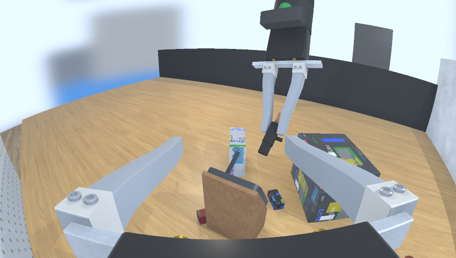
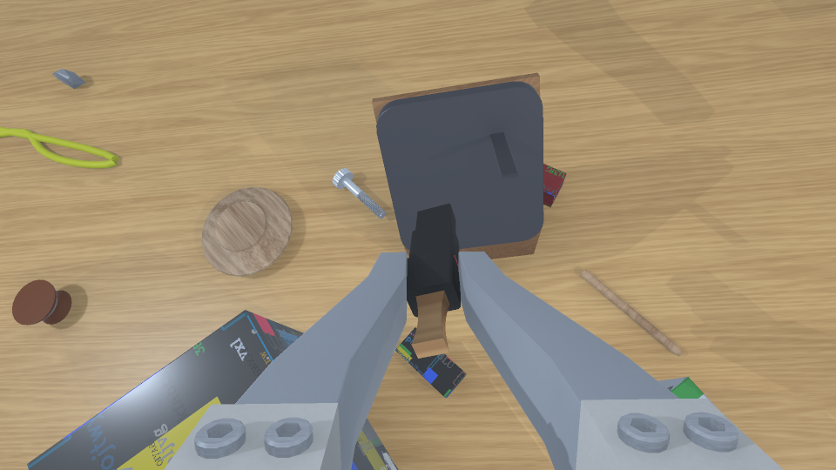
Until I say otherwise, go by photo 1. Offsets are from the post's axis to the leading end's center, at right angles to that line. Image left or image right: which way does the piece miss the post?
Image right

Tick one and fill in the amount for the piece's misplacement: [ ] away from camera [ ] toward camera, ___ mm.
Toward camera, 6 mm

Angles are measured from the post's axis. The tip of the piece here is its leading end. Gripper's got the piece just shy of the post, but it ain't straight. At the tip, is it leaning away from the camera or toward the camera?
Away

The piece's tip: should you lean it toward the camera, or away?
toward
